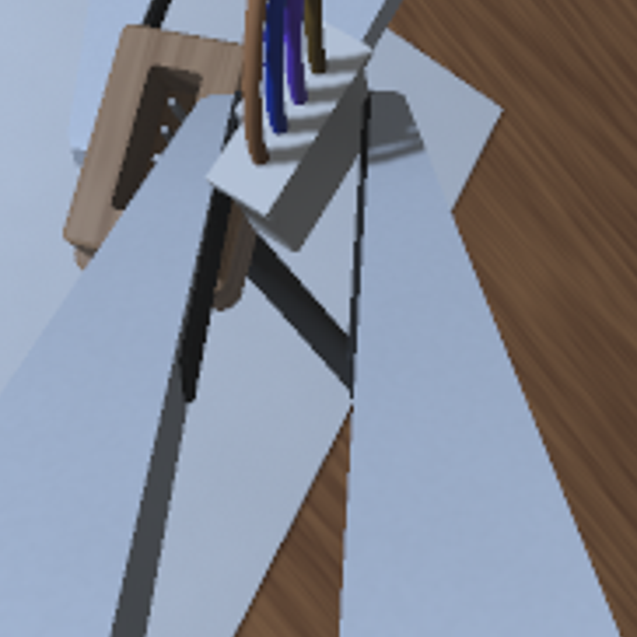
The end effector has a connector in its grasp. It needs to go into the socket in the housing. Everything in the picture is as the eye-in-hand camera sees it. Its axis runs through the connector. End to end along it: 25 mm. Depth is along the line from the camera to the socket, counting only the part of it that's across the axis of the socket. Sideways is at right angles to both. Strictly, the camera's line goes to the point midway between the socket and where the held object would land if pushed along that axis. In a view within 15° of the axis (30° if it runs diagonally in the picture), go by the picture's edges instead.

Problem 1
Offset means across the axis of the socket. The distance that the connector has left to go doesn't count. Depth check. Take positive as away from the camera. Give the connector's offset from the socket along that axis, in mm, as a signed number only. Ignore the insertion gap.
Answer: -12.0
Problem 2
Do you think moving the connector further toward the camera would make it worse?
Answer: Yes
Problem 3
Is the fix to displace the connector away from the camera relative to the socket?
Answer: Yes
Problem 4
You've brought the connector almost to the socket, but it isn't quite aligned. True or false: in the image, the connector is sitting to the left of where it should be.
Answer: False
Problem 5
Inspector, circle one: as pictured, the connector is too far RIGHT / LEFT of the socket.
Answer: Right
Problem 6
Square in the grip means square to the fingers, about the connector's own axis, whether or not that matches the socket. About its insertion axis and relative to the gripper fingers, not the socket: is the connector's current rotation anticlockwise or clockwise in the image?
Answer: clockwise
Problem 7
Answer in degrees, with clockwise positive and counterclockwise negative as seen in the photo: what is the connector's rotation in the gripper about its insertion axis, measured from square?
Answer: +32°
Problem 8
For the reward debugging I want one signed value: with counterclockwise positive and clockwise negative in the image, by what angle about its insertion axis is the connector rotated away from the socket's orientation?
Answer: -20°
